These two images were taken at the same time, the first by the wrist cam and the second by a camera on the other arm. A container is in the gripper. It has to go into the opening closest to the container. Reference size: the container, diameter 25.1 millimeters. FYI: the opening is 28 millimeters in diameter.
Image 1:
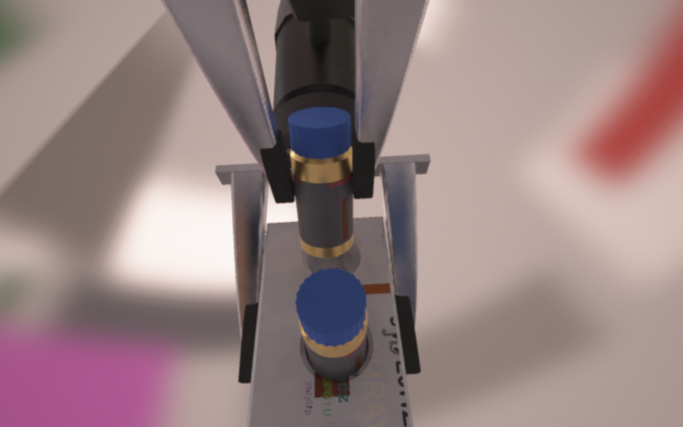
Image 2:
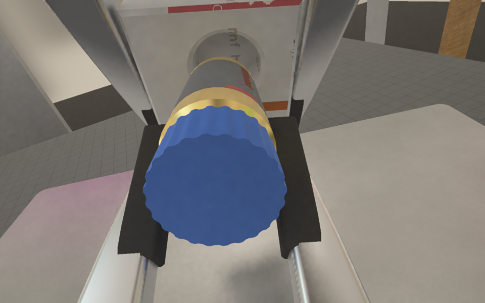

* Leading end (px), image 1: (327,243)
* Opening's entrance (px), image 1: (333,254)
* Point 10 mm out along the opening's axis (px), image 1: (332,243)
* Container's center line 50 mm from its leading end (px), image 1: (321,146)
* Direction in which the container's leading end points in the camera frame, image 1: [0.03, 0.83, 0.56]
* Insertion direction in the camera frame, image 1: [0.03, 0.61, 0.79]
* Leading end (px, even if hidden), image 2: (221,90)
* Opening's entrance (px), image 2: (227,69)
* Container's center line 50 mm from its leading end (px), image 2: (218,159)
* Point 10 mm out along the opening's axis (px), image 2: (227,83)
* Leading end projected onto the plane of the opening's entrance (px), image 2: (221,72)
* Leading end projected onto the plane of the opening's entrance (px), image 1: (328,257)
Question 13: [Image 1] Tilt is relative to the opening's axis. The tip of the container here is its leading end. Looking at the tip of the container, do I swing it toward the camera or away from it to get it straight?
Away
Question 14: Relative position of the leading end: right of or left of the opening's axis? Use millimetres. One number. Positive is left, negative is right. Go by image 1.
2
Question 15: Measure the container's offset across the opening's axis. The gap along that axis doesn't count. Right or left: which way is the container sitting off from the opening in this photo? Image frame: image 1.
left
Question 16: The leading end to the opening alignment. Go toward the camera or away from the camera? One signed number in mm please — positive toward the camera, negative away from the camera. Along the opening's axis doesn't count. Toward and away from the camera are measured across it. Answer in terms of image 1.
-1
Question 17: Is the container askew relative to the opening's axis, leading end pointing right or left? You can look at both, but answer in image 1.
Left
